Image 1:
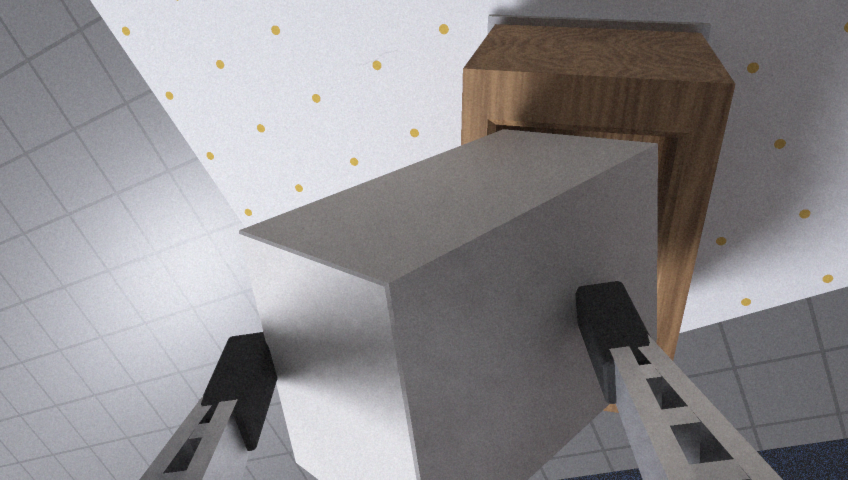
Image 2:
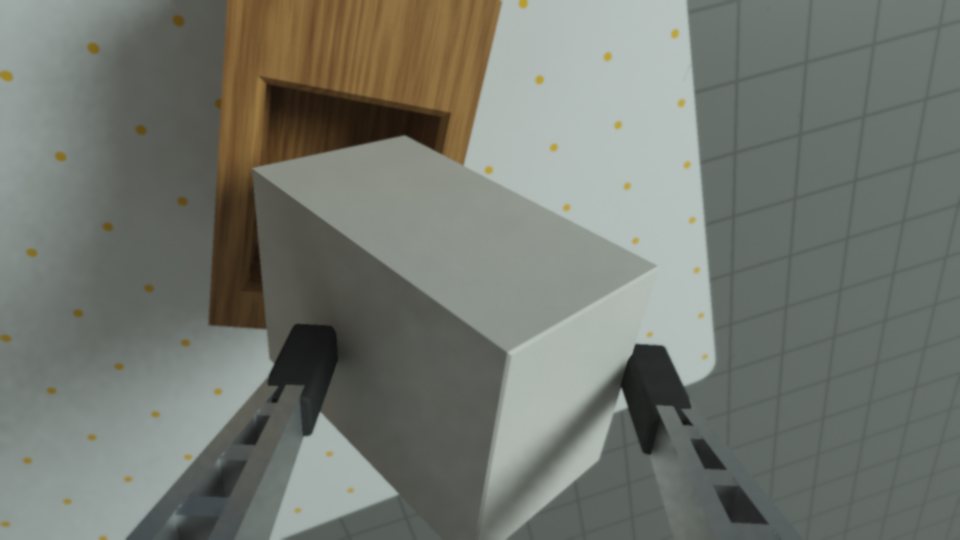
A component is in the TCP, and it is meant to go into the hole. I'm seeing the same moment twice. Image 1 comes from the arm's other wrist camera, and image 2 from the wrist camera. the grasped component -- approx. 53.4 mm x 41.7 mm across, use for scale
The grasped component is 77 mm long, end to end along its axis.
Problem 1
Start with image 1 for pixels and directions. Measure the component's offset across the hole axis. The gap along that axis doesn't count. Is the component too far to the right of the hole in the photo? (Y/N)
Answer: Y
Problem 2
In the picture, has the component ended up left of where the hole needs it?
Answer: No
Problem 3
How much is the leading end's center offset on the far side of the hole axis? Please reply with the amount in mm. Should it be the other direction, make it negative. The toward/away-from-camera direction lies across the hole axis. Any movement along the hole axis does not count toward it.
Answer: -5.9
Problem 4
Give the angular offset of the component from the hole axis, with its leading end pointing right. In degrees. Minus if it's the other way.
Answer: 32.1
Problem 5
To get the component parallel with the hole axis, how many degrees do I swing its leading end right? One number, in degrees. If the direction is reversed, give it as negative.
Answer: -32.1
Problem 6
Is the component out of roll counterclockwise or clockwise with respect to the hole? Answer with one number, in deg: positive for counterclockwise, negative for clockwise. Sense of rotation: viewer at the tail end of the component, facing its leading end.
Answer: 9.8
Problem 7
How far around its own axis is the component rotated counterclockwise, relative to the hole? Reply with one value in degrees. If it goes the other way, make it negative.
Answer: 9.8
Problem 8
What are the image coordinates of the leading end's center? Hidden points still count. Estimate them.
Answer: [578, 241]
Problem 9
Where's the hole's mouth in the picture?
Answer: [572, 233]
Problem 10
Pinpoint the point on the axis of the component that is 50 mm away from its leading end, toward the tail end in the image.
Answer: [437, 327]
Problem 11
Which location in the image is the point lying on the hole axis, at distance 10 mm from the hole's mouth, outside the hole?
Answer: [571, 251]
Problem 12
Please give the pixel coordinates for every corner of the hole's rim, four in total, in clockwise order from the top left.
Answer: [495, 126], [679, 140], [642, 330], [485, 310]
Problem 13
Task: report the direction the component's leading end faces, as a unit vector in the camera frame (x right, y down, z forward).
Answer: [0.71, -0.35, 0.61]
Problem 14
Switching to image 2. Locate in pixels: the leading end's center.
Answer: [335, 247]
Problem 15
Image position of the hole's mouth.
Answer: [342, 204]
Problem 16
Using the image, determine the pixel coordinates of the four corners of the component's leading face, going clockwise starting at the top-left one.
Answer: [253, 169], [402, 137], [394, 302], [269, 355]
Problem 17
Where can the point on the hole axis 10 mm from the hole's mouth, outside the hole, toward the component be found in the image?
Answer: [343, 218]
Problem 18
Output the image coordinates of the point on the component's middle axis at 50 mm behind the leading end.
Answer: [468, 346]
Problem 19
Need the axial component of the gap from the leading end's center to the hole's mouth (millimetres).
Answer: 15.1 mm
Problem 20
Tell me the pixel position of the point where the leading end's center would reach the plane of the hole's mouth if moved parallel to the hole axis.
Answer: [334, 223]
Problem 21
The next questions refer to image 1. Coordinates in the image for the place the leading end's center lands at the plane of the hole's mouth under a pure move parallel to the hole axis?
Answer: [580, 214]
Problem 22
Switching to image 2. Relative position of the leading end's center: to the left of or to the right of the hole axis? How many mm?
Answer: Left, 2.6 mm
